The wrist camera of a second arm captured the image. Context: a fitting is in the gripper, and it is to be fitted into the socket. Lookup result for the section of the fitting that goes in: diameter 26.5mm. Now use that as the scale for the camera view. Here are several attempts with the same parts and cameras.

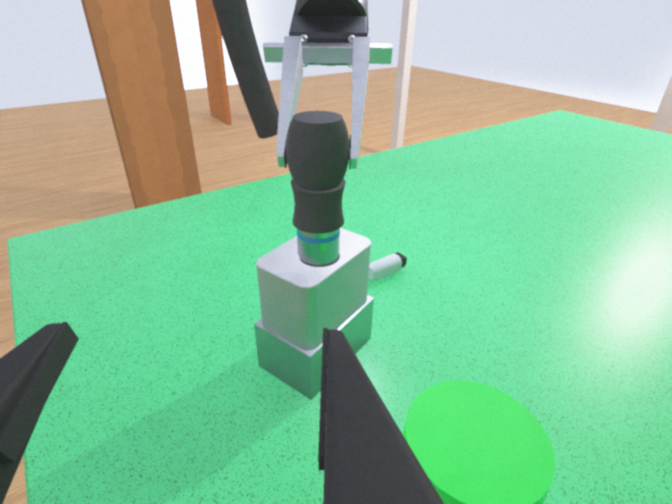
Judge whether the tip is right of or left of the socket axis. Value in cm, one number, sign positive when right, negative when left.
-0.06

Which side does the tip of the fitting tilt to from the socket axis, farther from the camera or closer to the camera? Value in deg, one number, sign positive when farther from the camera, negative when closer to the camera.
0.0

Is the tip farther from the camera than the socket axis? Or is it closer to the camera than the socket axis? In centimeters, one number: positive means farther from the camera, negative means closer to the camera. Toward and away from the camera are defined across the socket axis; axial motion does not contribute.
-1.50

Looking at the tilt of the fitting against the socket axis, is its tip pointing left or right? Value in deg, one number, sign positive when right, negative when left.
0.0

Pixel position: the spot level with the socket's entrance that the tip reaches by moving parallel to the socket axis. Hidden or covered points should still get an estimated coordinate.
[318, 268]

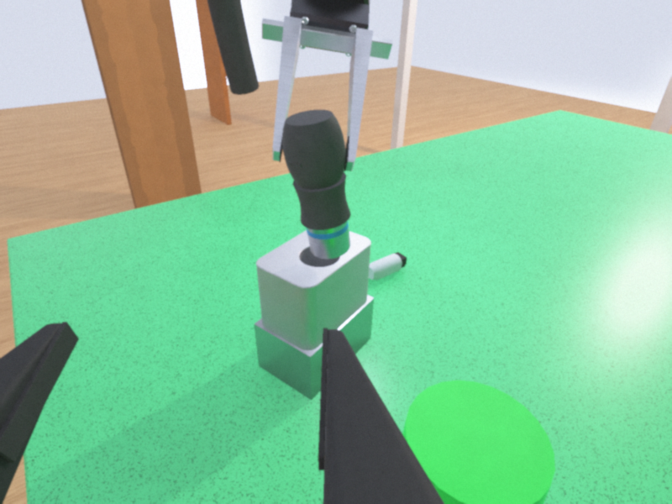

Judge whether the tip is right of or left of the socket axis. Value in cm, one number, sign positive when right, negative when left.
+0.75

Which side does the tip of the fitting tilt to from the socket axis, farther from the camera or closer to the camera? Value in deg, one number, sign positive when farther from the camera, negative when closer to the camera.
+2.3

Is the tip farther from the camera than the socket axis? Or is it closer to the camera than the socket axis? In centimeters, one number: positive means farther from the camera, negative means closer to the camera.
-0.71

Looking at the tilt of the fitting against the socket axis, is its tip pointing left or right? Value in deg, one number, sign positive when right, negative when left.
+8.5

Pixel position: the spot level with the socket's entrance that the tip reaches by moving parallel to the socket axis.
[330, 261]

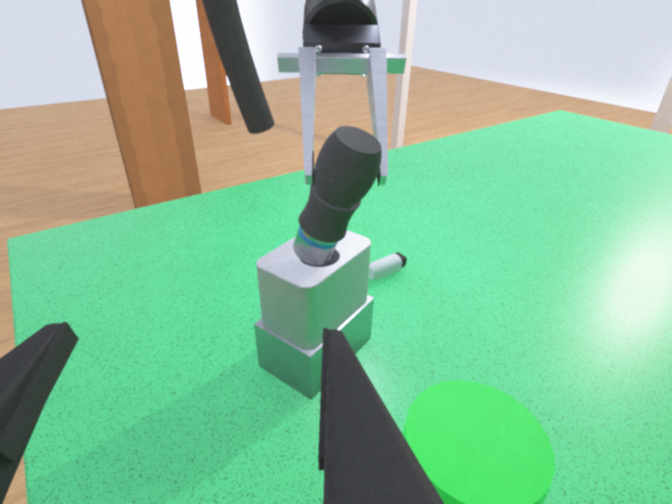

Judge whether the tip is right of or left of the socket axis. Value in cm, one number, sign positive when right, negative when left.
-0.50

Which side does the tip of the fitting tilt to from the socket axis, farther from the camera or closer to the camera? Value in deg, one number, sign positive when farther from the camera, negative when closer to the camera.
+11.6

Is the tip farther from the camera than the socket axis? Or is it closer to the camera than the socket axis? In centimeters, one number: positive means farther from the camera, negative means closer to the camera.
-0.43

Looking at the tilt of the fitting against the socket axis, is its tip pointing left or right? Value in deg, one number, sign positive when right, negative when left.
-17.8

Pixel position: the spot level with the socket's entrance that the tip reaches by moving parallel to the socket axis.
[311, 259]

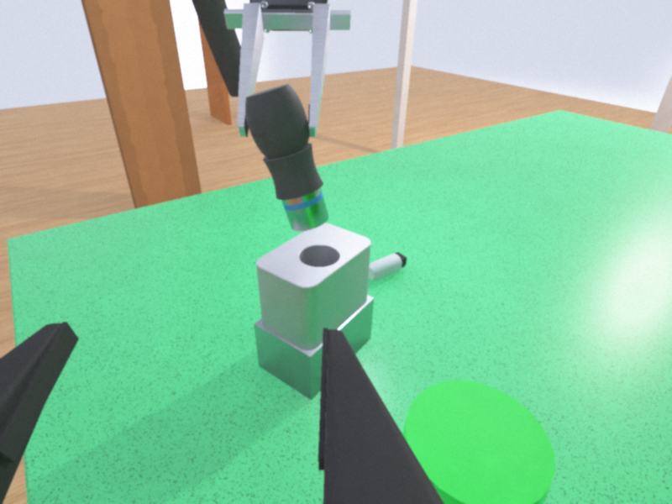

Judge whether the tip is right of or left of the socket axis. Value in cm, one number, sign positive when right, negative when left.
-0.58

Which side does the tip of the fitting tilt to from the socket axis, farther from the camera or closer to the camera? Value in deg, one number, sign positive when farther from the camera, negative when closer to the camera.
-7.1

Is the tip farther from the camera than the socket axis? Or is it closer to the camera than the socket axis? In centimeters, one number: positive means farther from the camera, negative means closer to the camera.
+0.59

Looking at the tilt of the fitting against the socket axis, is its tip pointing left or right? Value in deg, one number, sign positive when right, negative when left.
+16.0

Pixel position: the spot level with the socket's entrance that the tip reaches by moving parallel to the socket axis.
[310, 250]

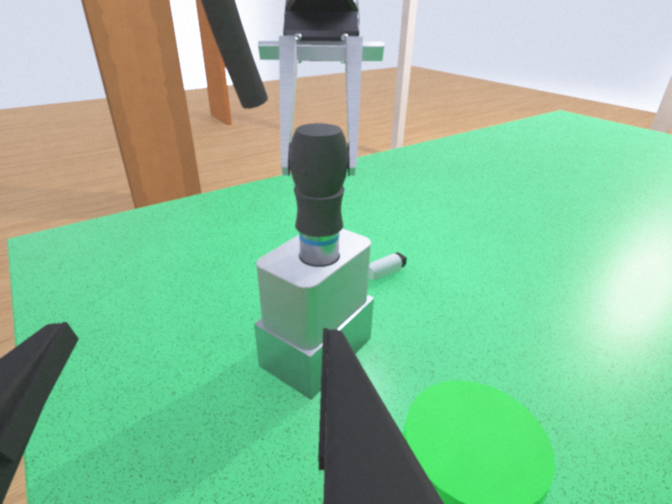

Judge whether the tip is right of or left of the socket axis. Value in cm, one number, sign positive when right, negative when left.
0.00

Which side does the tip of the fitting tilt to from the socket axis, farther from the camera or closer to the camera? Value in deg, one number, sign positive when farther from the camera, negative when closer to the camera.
0.0

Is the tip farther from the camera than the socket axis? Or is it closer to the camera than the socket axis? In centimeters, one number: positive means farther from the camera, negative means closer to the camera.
0.00

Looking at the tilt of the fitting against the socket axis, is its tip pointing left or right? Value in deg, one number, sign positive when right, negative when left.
0.0

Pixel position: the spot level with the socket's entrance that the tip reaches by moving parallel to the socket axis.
[319, 255]

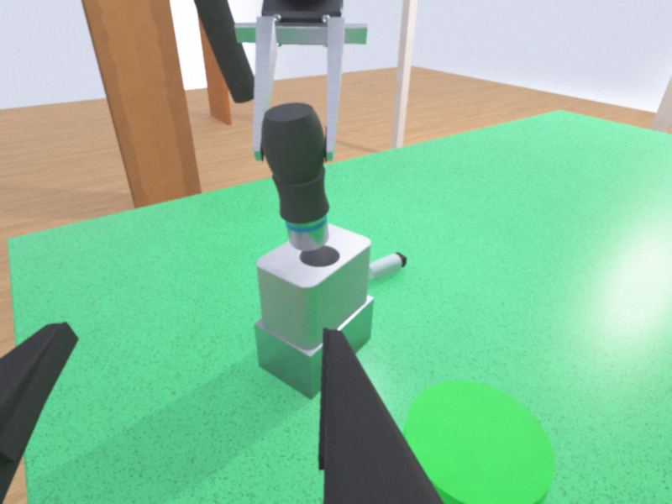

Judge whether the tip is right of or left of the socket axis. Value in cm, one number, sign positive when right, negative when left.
-0.66

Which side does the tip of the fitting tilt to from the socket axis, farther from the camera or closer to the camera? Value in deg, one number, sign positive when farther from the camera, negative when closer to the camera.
+6.6

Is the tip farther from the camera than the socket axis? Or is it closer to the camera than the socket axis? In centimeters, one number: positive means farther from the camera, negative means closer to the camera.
-0.15

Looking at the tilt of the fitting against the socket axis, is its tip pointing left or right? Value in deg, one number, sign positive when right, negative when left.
+6.4

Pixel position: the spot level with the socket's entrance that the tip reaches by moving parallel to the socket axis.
[309, 256]

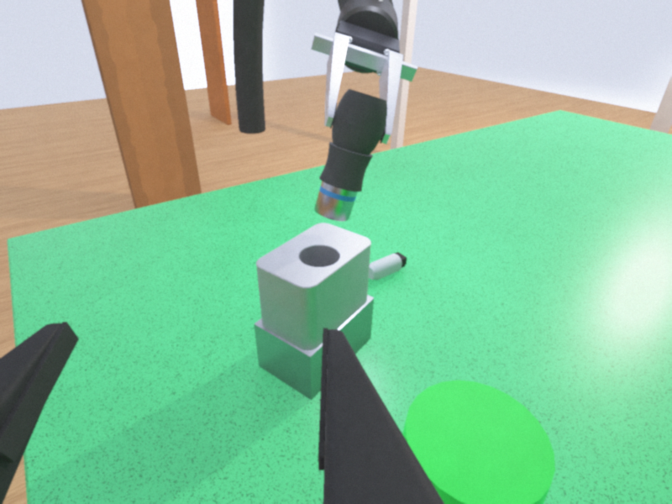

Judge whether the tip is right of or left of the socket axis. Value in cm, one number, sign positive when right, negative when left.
+0.82

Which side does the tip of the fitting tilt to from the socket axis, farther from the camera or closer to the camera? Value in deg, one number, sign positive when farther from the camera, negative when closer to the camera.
-10.9

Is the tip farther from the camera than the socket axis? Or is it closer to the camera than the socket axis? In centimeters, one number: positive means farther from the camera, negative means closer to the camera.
+3.29

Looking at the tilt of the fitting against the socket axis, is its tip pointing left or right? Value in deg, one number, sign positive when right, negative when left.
-15.8

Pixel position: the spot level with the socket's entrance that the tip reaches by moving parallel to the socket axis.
[331, 231]

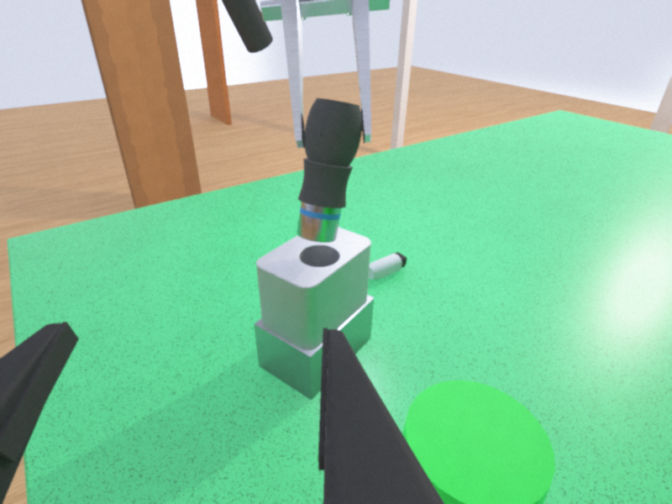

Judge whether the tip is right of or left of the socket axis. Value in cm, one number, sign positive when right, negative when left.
-0.19

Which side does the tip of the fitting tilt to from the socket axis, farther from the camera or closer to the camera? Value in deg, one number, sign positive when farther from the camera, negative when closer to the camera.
-14.8

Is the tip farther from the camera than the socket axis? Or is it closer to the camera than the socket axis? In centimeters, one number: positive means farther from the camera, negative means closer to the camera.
+0.02

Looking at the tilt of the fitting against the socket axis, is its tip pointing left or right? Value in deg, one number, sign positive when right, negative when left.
-9.3

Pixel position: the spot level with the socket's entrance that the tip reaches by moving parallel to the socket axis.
[316, 255]
